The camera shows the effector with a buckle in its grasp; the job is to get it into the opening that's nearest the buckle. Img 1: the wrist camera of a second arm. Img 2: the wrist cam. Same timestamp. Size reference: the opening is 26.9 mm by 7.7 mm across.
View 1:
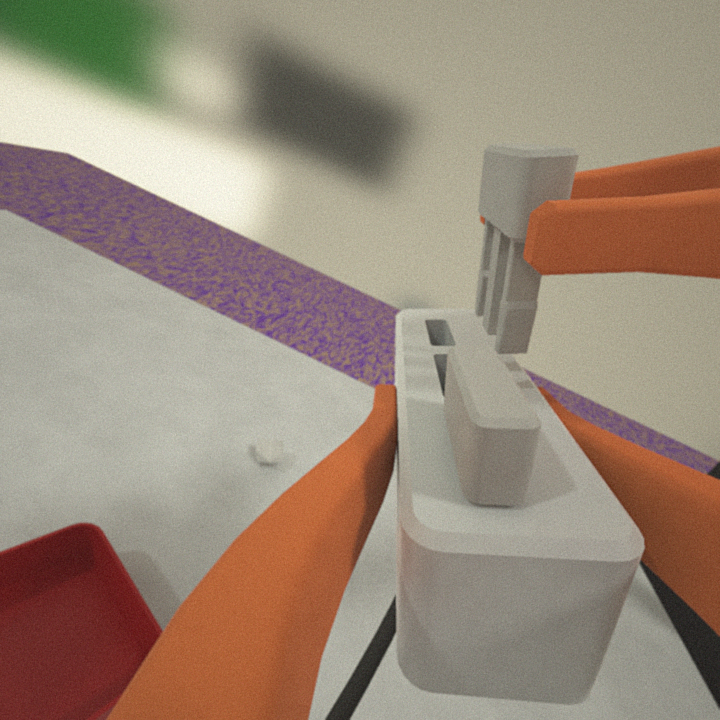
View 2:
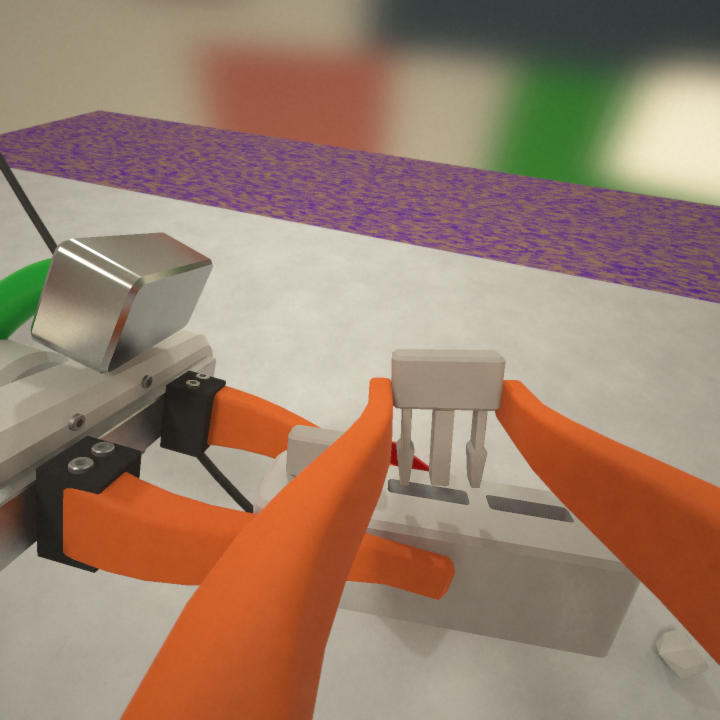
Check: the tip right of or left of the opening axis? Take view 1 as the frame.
Right
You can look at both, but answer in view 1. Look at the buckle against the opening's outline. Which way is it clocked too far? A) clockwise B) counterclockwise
B
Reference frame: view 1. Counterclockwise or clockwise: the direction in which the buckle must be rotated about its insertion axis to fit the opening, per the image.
clockwise
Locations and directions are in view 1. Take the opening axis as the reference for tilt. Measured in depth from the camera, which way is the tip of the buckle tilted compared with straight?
Away from the camera
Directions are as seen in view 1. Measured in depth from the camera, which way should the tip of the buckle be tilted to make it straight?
Toward the camera
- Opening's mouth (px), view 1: (452, 373)
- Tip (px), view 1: (498, 330)
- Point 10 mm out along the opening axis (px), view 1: (455, 336)
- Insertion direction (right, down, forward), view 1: [0.02, 0.92, 0.40]
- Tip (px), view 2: (438, 480)
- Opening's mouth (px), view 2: (427, 491)
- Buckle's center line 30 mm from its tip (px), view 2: (444, 386)
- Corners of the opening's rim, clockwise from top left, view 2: (388, 478), (466, 491), (470, 505), (387, 491)
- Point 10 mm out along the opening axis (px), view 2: (433, 465)
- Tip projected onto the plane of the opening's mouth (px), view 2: (431, 511)
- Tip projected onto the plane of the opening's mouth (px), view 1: (492, 373)
